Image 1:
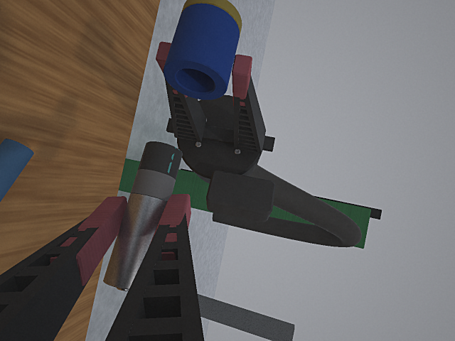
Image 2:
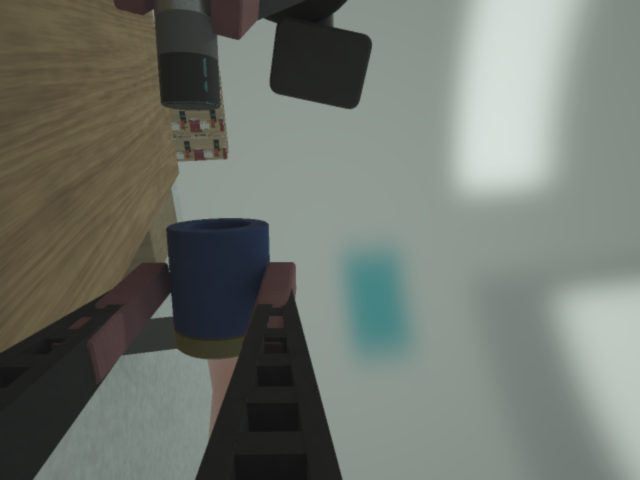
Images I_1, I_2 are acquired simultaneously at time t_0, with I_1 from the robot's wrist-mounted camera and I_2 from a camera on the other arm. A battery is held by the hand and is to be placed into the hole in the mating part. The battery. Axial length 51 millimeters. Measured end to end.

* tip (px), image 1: [164, 148]
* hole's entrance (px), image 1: [195, 82]
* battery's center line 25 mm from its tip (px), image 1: [146, 212]
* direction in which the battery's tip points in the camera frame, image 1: [0.20, -0.94, 0.28]
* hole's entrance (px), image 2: [218, 224]
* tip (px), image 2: [191, 107]
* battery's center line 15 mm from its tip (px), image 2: [187, 43]
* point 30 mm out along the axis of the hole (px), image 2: [212, 108]
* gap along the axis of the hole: 30 mm
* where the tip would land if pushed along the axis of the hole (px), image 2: [198, 225]
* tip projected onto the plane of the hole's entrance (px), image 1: [183, 82]
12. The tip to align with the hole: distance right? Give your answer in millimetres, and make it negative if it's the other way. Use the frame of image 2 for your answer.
5
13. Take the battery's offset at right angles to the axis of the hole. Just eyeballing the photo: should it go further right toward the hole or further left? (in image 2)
It should go further right.
